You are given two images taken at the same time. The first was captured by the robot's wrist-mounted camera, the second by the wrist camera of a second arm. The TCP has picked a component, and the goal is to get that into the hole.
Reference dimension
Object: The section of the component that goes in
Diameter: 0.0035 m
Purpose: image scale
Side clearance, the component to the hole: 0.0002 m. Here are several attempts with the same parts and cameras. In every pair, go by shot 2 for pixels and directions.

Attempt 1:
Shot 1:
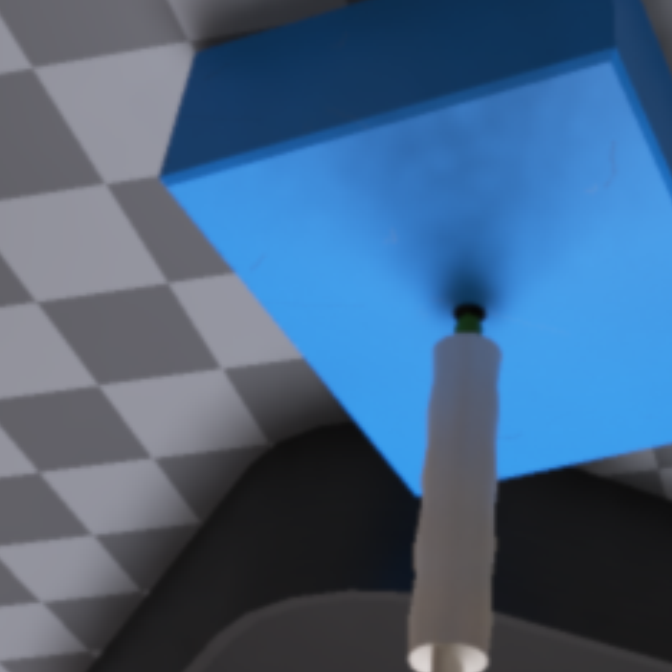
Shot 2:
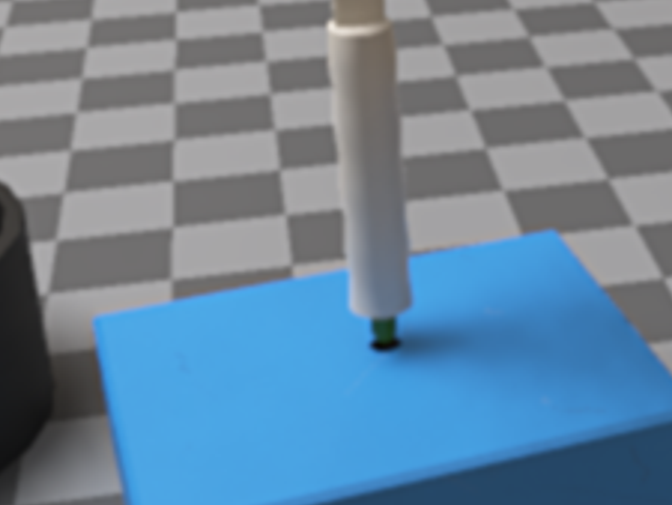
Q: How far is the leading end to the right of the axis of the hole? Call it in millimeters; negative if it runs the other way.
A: 0
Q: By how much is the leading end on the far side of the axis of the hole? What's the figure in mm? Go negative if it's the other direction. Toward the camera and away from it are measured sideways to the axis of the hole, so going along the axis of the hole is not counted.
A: 0
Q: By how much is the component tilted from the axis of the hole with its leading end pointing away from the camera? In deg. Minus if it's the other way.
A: 0
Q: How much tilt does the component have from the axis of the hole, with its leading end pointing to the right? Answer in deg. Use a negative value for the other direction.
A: 0
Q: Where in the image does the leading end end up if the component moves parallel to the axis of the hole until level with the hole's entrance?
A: (385, 344)
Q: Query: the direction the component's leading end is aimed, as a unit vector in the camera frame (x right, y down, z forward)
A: [0.02, 0.91, 0.41]

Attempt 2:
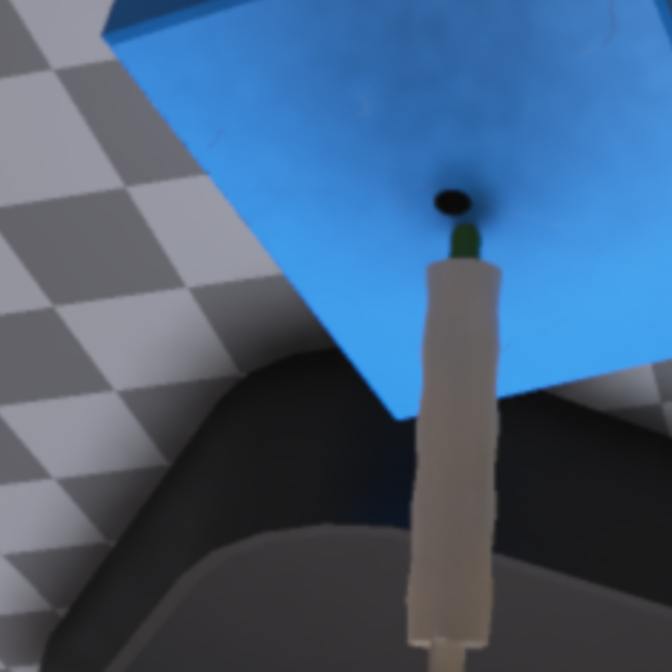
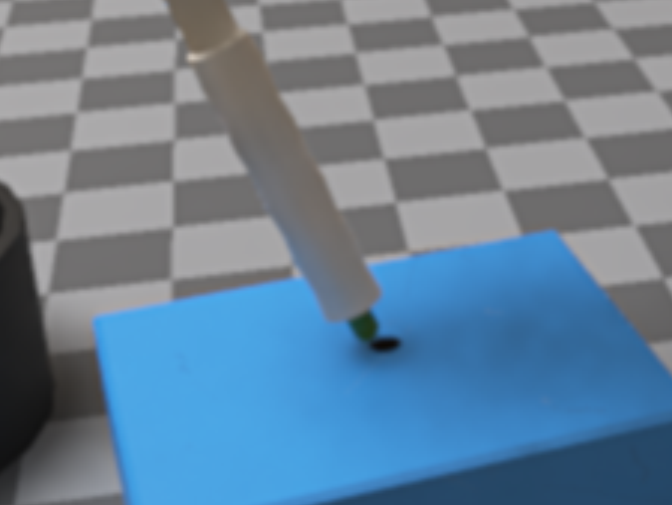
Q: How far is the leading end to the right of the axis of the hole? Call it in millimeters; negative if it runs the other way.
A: -2
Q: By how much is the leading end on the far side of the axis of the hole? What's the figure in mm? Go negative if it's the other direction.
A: -1
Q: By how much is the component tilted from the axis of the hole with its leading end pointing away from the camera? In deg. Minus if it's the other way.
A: -4
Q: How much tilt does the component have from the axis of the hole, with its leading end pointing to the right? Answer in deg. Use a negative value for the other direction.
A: 21
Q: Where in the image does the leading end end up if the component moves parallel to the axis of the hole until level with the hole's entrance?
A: (371, 350)
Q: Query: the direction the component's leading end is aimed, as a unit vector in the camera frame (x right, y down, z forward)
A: [0.38, 0.85, 0.37]

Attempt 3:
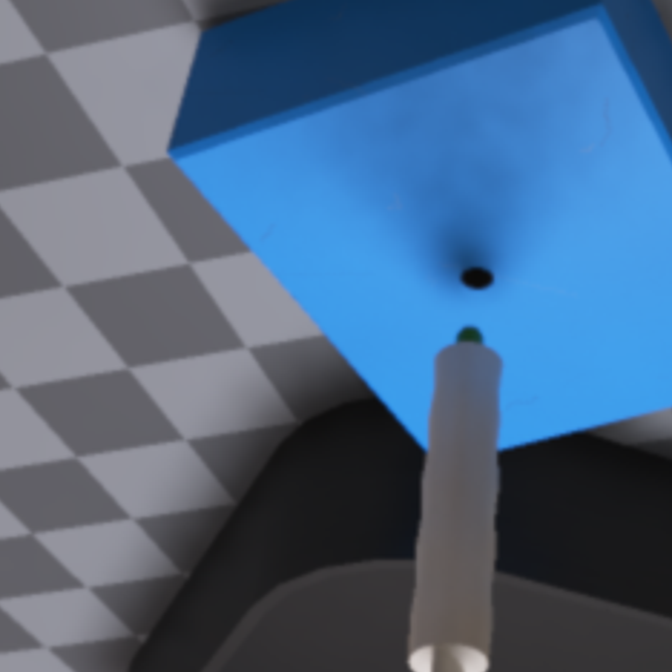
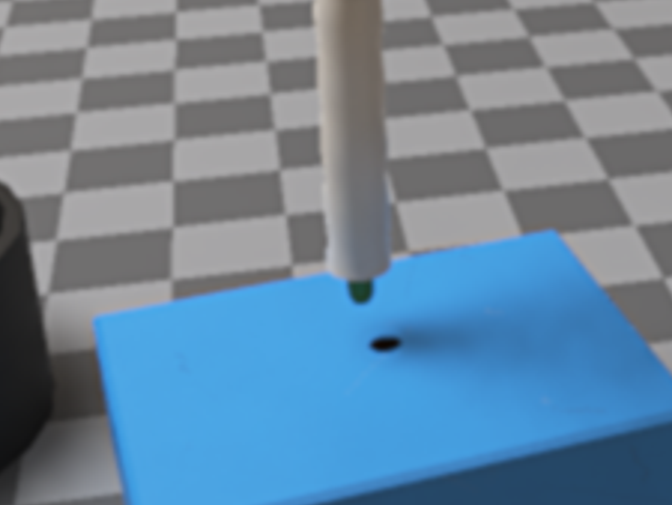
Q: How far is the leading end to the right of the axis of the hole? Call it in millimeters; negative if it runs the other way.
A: -3
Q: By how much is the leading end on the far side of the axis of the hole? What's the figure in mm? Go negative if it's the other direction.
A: 1
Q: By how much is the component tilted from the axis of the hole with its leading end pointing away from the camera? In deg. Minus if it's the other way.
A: 0
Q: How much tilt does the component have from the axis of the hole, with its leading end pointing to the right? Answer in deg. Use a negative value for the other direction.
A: -2
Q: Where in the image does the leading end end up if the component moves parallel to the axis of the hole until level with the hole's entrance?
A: (364, 341)
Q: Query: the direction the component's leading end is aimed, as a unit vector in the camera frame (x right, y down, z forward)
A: [-0.02, 0.91, 0.41]

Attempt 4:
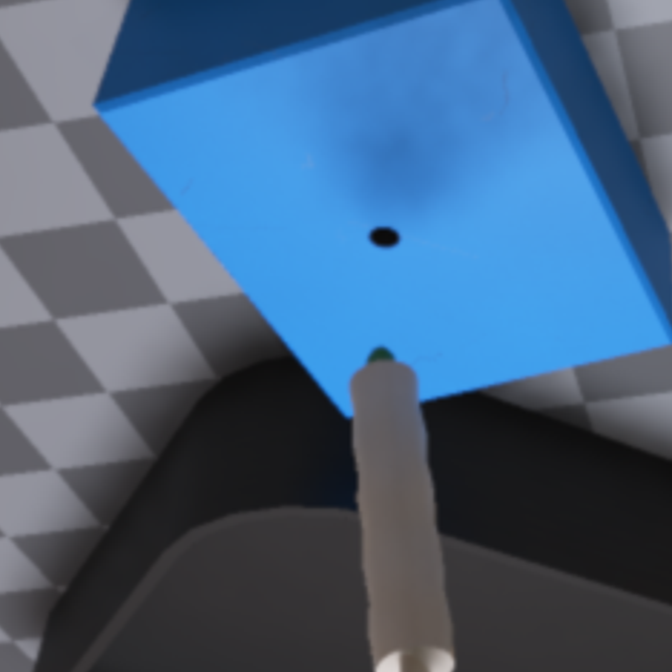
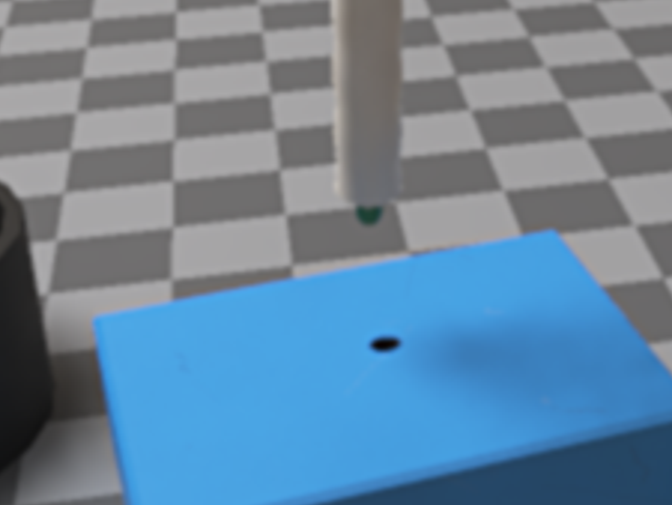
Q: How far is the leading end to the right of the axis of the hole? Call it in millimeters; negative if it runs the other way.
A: -1
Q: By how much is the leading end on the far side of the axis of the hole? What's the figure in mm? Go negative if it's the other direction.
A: -1
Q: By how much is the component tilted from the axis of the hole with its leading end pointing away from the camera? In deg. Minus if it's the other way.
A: 11
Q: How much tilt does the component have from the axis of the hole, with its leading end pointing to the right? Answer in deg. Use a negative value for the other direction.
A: -3
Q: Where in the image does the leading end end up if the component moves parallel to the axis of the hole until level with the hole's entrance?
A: (379, 348)
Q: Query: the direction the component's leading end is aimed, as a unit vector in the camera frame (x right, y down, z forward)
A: [-0.07, 0.82, 0.56]

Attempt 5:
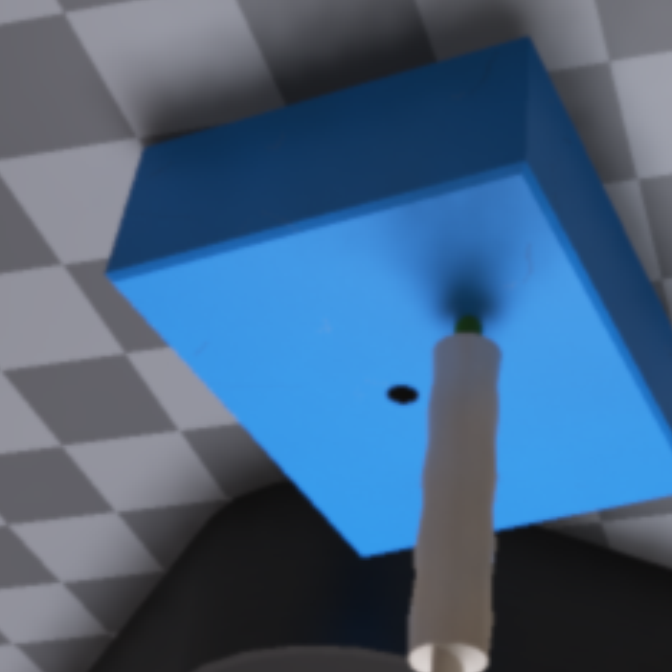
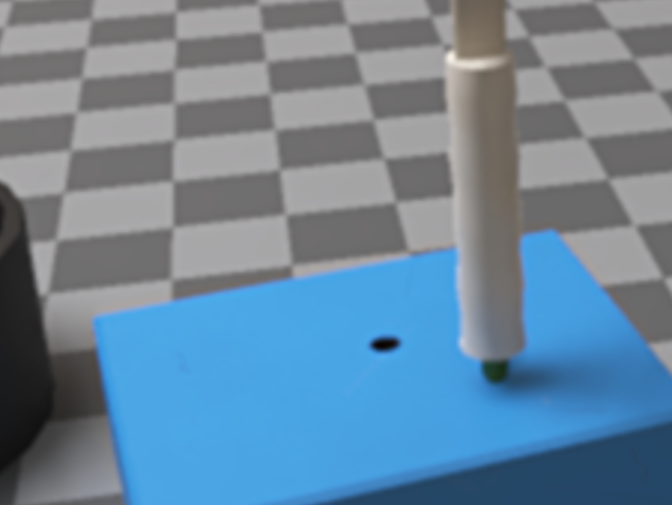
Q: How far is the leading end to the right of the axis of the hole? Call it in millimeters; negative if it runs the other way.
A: 14
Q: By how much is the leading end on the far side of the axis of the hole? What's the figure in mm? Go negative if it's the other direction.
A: -11
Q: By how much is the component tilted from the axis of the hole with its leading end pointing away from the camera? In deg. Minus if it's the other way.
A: 0
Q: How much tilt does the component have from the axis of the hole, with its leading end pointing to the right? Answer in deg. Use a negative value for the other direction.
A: 0
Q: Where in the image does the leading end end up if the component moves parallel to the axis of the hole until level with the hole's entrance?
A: (495, 379)
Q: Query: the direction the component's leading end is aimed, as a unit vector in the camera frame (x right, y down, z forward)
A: [0.02, 0.91, 0.41]

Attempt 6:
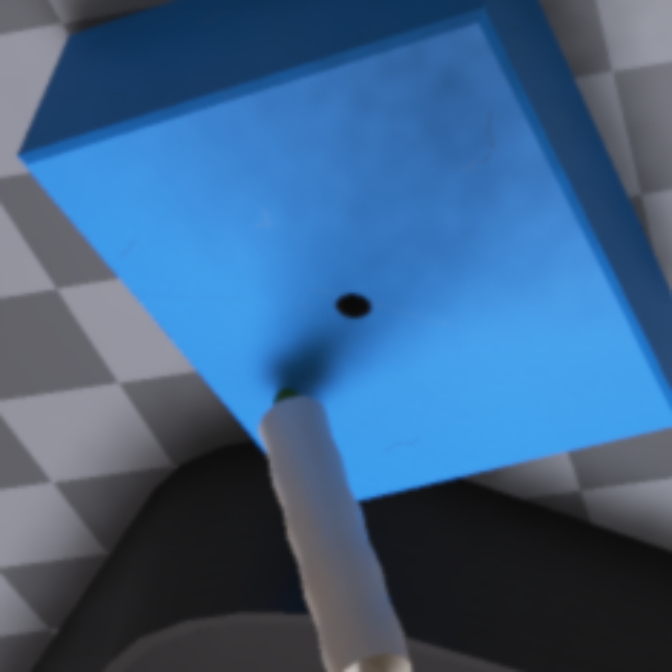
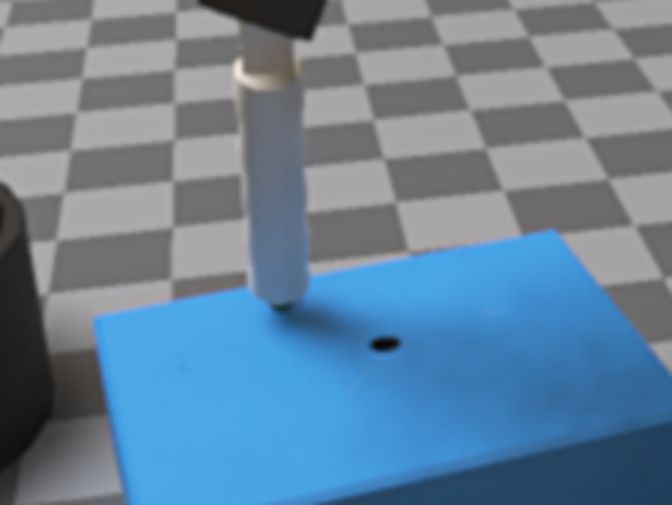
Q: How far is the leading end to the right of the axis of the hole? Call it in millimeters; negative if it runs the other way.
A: -13
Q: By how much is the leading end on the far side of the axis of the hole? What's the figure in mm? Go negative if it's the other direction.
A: 12
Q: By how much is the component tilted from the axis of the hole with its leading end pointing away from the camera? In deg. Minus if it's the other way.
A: 21
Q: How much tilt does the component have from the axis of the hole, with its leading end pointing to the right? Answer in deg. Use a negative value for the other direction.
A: -3
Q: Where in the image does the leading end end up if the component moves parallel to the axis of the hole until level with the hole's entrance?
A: (281, 309)
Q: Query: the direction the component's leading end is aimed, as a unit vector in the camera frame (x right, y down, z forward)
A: [-0.09, 0.71, 0.70]
